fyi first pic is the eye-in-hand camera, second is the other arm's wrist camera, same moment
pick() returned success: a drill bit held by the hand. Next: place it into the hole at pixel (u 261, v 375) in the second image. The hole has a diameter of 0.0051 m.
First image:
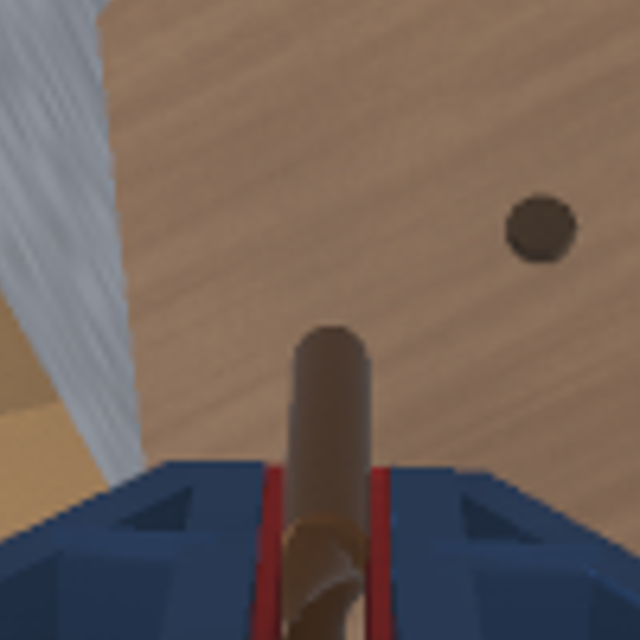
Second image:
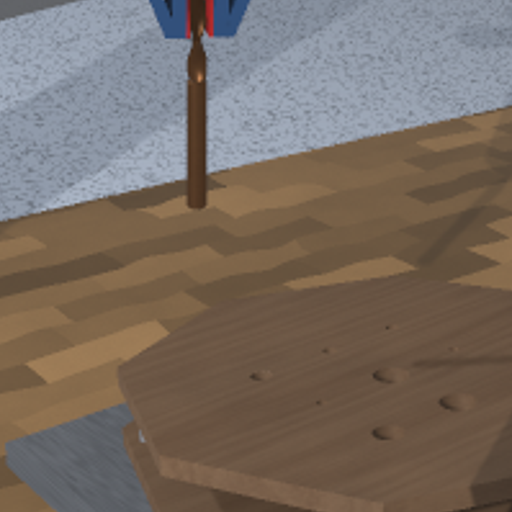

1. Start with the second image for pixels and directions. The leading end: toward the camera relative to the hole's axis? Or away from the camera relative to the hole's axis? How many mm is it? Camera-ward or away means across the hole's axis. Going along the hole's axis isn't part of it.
toward, 1.5 mm
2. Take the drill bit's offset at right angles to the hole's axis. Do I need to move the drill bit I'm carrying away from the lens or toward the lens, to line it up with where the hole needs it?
I need to move it away from the lens.
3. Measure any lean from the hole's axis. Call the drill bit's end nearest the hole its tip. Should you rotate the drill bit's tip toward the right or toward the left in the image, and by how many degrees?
Toward the right, 4°
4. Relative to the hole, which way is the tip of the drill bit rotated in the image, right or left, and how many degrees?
Left, 4 degrees
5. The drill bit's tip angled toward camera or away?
away
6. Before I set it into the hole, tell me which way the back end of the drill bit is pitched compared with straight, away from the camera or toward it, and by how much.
Toward the camera by 5°
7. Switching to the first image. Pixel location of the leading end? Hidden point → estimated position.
[331, 359]
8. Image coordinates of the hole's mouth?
[542, 229]
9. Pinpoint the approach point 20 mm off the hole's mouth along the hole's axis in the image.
[542, 290]
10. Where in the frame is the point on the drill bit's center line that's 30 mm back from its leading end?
[324, 568]
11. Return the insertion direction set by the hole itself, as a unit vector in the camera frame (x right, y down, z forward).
[0.09, -0.20, 0.97]
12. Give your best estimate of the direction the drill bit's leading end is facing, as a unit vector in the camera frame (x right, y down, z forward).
[0.03, -0.31, 0.95]
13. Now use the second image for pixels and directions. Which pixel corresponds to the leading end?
[196, 206]
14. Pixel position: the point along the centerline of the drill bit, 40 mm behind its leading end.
[196, 26]
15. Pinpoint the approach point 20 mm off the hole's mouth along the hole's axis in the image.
[257, 293]
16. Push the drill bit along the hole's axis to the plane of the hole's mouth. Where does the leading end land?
[208, 381]
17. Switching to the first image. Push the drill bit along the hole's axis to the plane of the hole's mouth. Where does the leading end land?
[371, 222]
